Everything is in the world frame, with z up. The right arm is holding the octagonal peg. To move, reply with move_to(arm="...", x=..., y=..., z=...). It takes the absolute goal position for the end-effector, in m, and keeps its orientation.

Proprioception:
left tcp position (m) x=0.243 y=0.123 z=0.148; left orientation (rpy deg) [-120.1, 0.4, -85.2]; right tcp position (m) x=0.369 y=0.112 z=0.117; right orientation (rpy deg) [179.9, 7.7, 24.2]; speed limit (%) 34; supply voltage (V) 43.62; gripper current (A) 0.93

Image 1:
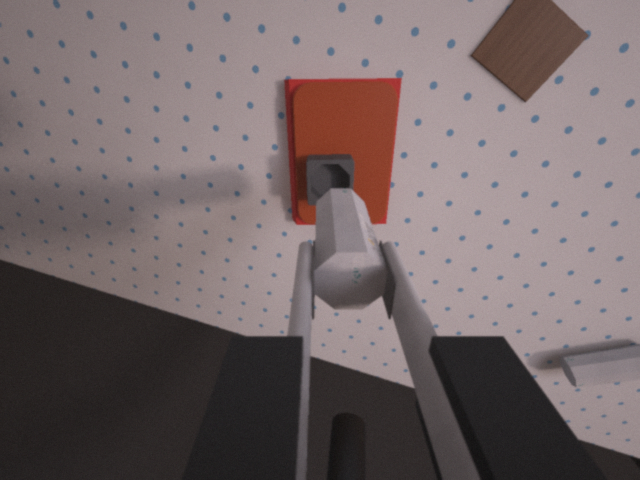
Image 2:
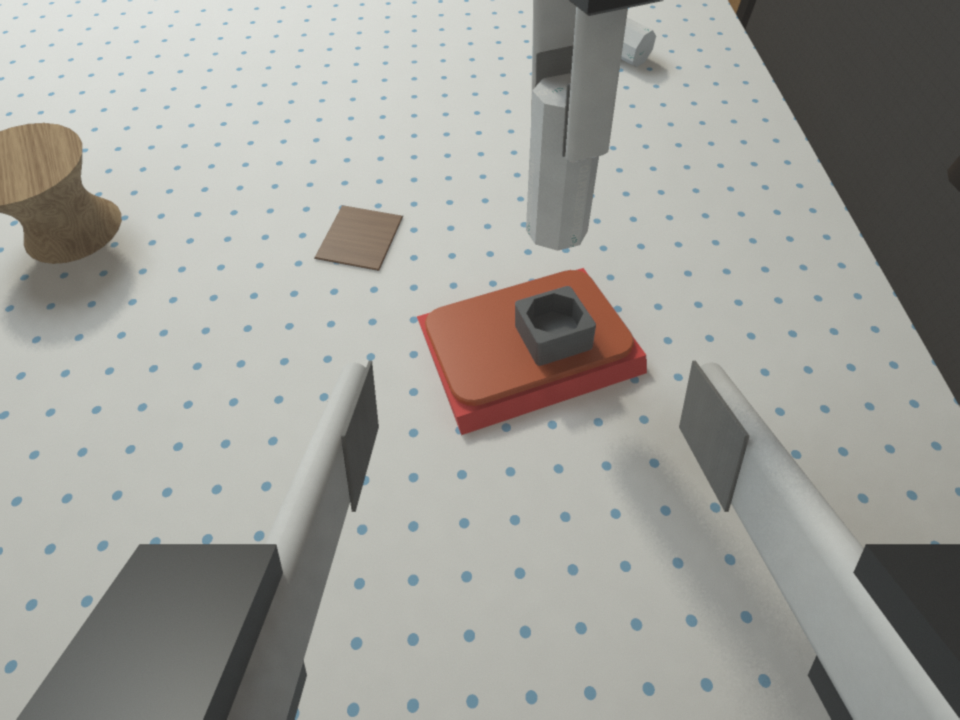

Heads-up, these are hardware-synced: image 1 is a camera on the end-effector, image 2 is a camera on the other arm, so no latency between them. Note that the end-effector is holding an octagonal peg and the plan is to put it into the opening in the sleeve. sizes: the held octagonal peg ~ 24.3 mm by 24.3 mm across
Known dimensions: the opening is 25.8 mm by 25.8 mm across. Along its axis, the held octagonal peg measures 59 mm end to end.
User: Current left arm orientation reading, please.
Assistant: [-120.1, 0.4, -85.2]
